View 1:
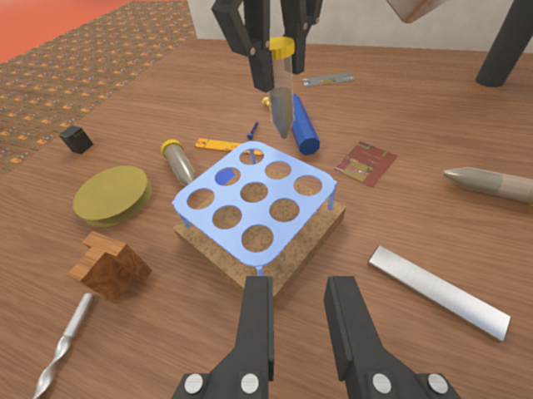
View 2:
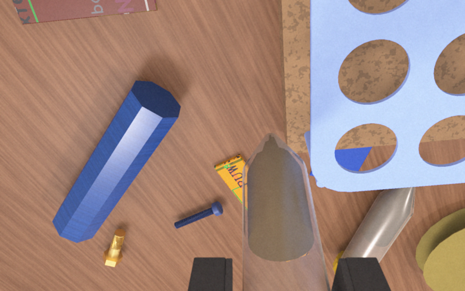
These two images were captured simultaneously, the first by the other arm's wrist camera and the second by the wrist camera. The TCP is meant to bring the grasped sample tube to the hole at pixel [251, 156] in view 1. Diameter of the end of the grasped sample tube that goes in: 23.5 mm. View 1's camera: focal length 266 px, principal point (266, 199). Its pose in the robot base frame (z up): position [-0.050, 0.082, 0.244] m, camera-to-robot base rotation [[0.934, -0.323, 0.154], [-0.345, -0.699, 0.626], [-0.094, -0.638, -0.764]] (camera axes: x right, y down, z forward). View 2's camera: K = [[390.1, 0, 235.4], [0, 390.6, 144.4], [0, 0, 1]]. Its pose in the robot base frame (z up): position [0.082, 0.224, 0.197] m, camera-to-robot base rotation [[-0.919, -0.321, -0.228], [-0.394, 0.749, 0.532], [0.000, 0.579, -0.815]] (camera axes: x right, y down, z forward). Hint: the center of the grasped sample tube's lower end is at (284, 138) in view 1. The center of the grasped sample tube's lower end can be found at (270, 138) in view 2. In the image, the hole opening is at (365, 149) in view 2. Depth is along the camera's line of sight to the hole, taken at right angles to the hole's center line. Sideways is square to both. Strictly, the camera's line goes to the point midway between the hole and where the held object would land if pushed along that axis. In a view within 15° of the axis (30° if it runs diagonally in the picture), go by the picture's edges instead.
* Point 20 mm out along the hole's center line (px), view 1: (248, 141)
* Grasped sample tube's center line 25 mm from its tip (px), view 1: (282, 117)
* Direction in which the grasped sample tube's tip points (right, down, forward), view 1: [0.12, 0.67, 0.73]
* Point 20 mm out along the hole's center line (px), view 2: (380, 180)
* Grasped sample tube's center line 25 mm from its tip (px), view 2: (275, 181)
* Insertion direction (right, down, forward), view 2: [0.00, -0.58, 0.82]
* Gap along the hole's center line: 3.2 mm
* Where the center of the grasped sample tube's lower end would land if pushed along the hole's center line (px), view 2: (270, 134)
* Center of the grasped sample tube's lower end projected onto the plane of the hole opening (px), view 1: (284, 140)
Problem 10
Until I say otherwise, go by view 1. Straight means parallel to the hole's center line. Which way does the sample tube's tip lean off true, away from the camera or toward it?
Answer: Toward
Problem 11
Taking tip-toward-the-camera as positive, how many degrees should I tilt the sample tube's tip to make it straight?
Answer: -3 degrees
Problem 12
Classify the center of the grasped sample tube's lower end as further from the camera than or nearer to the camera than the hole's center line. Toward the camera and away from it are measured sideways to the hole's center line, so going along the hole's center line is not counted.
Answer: Further
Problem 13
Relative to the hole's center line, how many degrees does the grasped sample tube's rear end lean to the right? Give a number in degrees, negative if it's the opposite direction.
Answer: -1
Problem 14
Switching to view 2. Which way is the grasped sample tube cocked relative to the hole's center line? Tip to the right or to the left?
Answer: Right
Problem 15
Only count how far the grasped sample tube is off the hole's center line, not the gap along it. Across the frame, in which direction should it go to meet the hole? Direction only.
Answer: right
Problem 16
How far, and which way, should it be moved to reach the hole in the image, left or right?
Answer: 35.7 mm right
